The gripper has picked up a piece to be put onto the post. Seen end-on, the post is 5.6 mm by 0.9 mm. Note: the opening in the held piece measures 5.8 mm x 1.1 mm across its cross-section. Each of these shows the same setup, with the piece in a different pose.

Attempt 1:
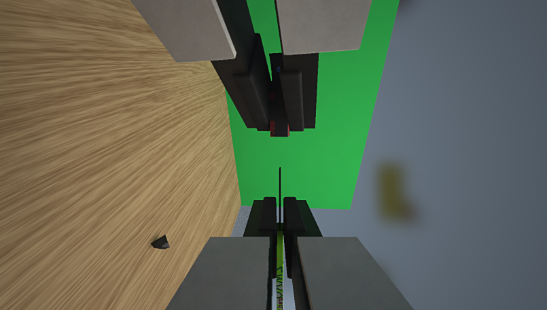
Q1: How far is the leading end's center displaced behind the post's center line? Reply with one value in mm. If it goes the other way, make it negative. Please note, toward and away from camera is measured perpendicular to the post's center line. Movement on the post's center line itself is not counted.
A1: 4.3
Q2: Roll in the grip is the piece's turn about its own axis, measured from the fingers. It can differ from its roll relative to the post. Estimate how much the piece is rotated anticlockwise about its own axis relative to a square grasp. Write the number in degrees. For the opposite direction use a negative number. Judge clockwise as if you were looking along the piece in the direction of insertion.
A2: 4
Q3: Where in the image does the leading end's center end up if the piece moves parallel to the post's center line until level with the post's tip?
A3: [280, 166]
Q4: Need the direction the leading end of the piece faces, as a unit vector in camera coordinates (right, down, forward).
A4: [0.00, 0.98, 0.19]

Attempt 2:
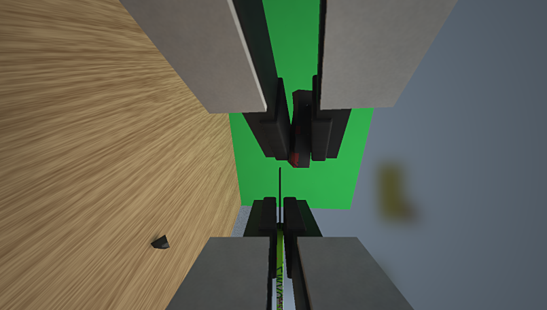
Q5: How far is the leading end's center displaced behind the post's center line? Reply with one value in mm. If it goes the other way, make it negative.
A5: 6.4
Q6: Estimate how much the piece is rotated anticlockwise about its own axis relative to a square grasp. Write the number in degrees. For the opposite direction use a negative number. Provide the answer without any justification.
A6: 20
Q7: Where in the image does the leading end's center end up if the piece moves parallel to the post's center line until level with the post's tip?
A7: [297, 165]
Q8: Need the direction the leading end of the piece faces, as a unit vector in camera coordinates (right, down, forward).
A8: [-0.06, 0.97, 0.23]

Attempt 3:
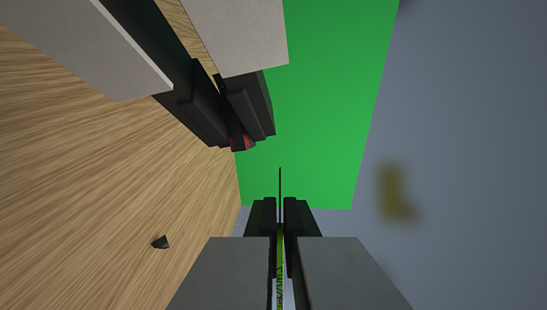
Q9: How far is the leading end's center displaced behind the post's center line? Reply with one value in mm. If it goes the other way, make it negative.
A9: 7.2
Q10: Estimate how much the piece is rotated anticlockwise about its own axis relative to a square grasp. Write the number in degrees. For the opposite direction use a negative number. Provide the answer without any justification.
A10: -14
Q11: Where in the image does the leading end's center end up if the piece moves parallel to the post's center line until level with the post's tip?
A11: [245, 165]
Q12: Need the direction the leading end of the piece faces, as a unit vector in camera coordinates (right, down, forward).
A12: [0.19, 0.96, 0.23]

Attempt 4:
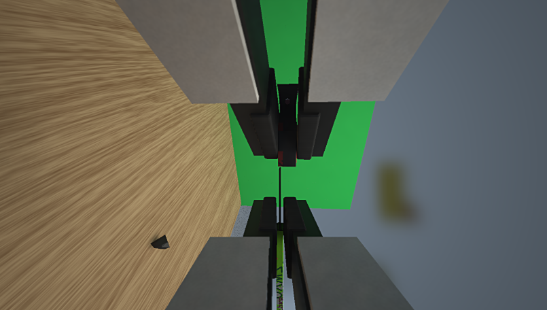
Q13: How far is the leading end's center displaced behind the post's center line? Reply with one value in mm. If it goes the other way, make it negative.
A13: 0.5
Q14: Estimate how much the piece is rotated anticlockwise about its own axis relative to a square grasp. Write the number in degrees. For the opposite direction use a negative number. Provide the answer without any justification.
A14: 0
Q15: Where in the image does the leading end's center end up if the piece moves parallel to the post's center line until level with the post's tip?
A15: [287, 168]
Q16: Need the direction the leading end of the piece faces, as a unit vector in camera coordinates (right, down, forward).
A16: [0.01, 0.97, 0.23]

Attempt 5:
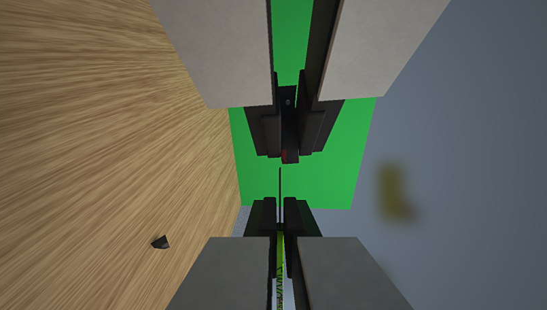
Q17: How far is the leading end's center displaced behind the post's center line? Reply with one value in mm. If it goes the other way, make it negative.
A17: 6.3
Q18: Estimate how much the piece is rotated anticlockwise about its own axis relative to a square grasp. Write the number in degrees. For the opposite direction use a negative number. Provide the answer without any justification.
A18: 0
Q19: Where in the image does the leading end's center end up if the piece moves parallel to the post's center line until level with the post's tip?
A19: [289, 165]
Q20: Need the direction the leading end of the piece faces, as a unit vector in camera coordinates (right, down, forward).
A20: [0.07, 0.97, 0.23]

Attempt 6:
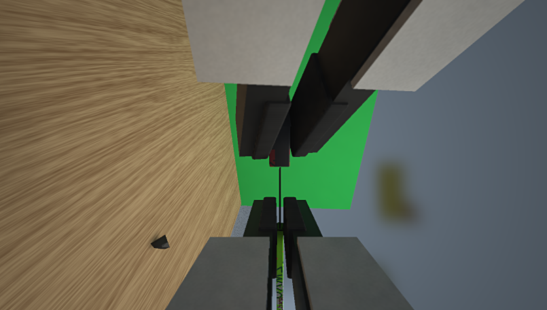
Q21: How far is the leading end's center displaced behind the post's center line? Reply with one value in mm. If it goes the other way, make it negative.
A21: -9.2
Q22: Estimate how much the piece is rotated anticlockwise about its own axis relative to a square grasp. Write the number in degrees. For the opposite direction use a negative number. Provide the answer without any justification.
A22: -16
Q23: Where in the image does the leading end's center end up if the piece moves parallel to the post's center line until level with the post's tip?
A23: [279, 173]
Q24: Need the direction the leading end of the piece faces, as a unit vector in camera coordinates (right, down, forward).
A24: [0.01, 0.97, 0.24]

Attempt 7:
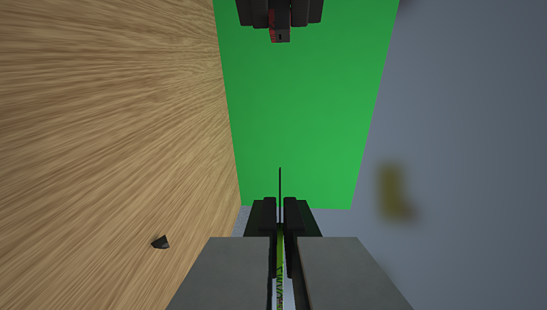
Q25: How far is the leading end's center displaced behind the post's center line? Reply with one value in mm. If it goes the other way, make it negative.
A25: 0.0
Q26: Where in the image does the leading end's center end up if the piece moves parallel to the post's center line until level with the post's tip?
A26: [280, 168]
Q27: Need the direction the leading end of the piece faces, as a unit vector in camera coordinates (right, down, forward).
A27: [0.01, 0.97, 0.23]

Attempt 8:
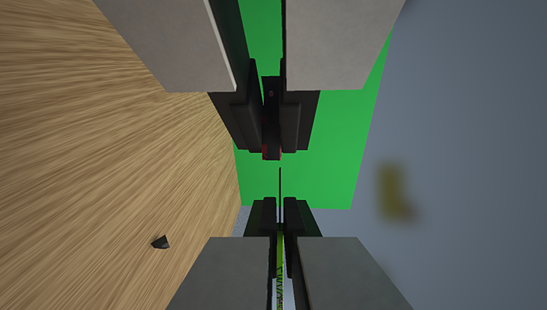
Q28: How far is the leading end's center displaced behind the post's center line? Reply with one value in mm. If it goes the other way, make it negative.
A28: 0.3
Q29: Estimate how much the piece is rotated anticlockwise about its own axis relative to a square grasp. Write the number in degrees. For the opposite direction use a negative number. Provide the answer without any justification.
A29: 0
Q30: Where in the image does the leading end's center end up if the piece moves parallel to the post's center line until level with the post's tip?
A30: [272, 168]
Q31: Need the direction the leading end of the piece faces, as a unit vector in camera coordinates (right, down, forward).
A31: [-0.01, 0.97, 0.23]
